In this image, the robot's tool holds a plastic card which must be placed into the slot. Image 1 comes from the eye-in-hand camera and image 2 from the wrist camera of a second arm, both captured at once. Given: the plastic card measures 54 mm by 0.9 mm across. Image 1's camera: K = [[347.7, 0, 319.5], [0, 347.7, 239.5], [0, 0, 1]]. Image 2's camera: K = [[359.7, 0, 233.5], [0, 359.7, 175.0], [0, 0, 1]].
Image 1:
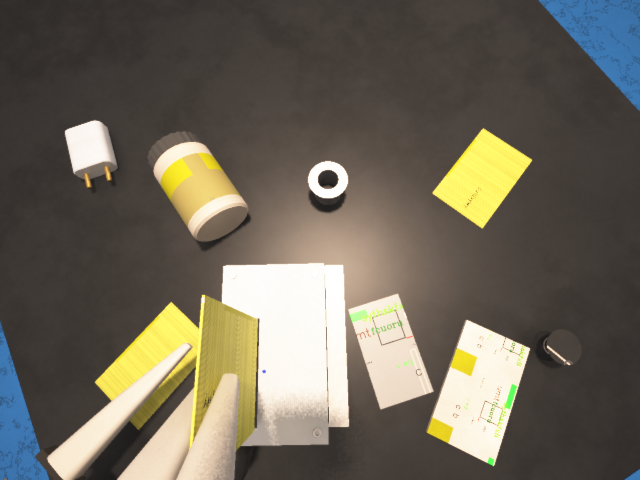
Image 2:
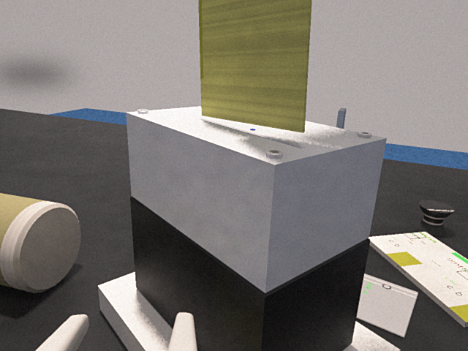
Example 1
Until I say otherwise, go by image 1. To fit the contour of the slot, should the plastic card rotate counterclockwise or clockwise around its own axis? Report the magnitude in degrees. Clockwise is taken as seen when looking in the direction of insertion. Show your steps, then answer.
Across its tip, its midline runs from (253, 427) to (257, 321)
Matched to the slot, that would run from (253, 427) to (257, 321)
So it's rolled about 0°
=> 0°

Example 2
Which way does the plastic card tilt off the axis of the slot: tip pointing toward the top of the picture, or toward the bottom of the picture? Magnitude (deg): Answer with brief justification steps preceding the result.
Tip at (255, 372)
50 mm back along its center line: (229, 380)
If it were straight, that would be at (229, 388)
The difference has a component of 8.2 px toward the top of the picture
At about 2.83 px/mm, that's 8.2 / 2.83 = 2.9 mm
Its rear end leans asin(2.9 / 50) = 3° that way, so its tip points toward the bottom of the picture
=> 3° down
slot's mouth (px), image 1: (256, 371)
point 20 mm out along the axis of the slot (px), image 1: (248, 376)
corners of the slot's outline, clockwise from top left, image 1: (256, 320), (259, 320), (256, 427), (253, 427)
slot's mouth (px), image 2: (244, 131)
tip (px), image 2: (245, 123)
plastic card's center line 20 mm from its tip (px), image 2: (245, 65)
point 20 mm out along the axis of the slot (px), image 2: (247, 74)
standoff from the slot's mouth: 3.0 mm
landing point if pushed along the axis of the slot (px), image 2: (244, 131)
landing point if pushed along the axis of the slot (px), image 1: (256, 371)

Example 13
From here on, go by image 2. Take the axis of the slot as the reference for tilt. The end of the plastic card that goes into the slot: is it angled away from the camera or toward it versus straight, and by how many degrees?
Toward the camera, 3°

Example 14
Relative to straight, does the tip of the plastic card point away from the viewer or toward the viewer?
toward
